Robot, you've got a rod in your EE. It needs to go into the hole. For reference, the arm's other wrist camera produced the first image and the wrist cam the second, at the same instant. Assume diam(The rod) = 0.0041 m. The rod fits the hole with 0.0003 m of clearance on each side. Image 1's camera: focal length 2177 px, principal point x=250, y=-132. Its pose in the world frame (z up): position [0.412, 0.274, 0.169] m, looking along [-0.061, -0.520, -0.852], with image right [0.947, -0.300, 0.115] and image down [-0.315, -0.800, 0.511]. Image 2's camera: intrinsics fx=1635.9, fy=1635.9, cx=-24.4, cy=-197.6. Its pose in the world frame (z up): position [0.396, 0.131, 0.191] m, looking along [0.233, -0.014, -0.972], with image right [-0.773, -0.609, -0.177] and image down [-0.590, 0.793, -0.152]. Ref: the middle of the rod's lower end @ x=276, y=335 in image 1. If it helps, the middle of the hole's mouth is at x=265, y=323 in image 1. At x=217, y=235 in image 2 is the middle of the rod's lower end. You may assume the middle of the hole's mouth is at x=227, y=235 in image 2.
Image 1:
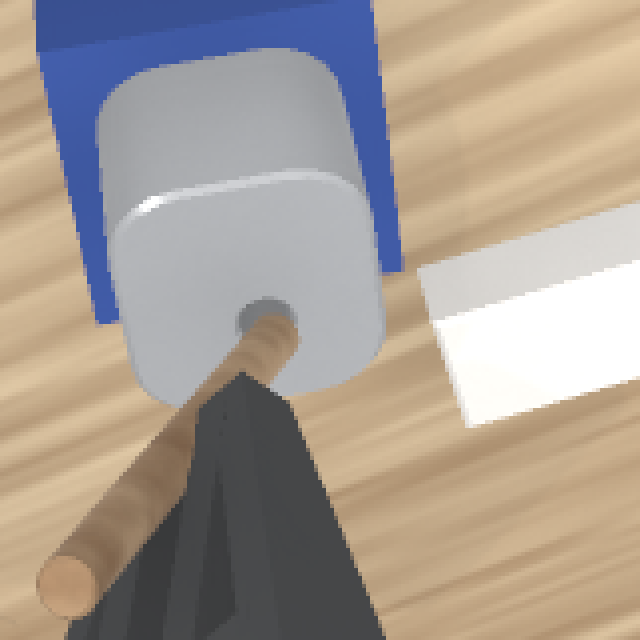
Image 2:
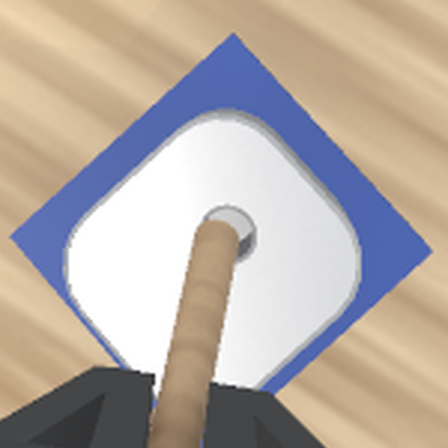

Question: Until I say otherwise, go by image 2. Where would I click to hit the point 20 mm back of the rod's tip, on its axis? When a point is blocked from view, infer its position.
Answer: x=185, y=390

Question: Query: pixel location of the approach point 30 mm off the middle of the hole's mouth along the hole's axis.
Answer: x=217, y=276

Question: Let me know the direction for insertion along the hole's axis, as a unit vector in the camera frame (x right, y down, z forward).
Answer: [0.18, 0.15, 0.97]

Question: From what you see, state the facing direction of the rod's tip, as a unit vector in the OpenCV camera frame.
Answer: [0.26, -0.40, 0.88]

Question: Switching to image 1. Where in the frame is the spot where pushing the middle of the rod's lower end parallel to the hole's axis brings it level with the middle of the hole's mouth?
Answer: x=273, y=316

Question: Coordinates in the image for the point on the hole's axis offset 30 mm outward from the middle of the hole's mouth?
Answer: x=315, y=605

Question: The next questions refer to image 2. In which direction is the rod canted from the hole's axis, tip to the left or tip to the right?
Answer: Right

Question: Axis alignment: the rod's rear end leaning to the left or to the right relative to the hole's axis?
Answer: Left

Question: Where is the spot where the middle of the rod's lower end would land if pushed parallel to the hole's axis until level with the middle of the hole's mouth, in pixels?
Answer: x=218, y=232

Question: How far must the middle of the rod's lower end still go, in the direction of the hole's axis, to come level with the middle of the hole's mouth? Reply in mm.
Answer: 2 mm

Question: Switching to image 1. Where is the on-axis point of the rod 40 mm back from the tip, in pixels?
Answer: x=117, y=527

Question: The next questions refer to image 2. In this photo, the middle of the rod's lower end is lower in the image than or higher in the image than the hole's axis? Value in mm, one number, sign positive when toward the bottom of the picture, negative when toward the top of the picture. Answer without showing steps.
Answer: 0

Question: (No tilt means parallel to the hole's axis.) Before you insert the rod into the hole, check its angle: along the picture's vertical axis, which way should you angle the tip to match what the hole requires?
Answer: Down

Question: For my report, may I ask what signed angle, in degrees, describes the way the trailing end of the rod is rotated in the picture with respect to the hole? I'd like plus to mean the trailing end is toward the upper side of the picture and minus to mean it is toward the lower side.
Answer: -32.2°
